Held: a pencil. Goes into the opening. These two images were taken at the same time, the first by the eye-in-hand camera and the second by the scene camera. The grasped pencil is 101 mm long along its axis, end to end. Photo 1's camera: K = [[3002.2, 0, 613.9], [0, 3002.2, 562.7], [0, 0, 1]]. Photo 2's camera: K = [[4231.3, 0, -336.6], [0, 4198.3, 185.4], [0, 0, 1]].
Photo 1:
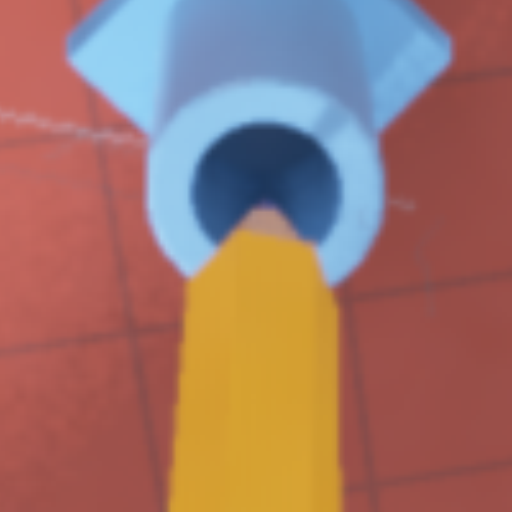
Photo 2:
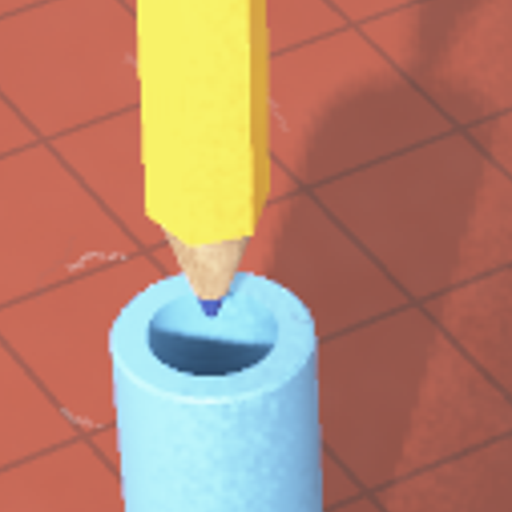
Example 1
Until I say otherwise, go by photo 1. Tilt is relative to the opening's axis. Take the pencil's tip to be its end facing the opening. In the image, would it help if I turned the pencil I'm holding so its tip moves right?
No

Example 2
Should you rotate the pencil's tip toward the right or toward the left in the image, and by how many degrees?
Toward the left, 2°

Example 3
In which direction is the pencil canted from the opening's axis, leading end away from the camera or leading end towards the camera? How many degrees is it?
towards, 7°

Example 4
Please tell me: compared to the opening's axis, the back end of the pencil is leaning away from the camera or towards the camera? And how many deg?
away, 7°

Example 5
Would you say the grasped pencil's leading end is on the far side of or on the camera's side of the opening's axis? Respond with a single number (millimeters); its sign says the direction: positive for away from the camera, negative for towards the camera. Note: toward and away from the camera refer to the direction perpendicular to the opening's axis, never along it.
0.2

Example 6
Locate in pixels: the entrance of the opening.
[266, 194]

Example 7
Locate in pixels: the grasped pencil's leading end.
[266, 207]

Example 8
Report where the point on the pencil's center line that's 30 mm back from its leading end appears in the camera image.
[258, 431]

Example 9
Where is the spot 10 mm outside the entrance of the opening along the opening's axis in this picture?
[268, 243]

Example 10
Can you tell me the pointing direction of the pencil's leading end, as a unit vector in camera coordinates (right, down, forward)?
[-0.08, -0.53, 0.84]

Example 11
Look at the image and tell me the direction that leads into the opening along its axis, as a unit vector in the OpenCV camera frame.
[-0.12, -0.43, 0.90]

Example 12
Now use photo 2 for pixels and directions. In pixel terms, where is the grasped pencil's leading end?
[211, 313]

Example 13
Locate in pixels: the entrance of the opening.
[212, 332]

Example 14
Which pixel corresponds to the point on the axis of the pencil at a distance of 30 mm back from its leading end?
[203, 39]

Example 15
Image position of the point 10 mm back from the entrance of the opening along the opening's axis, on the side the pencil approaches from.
[205, 235]

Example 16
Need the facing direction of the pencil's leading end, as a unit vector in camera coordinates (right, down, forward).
[0.11, 0.69, 0.72]

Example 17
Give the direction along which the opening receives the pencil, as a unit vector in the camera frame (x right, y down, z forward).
[0.13, 0.77, 0.63]

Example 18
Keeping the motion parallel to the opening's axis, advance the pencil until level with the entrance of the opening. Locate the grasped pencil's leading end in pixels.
[212, 334]

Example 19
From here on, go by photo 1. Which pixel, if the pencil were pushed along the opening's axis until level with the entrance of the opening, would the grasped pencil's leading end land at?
[265, 197]

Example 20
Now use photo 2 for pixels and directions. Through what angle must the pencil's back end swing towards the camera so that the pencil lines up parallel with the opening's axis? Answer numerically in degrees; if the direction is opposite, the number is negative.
-7

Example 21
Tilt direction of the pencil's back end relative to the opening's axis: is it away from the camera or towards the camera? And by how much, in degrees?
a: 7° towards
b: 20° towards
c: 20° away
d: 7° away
a

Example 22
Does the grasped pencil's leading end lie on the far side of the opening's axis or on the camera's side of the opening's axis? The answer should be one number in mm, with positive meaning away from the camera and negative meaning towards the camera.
-0.2

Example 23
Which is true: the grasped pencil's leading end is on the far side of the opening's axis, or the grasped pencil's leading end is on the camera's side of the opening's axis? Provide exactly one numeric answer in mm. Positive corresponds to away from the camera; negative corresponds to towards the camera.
-0.2
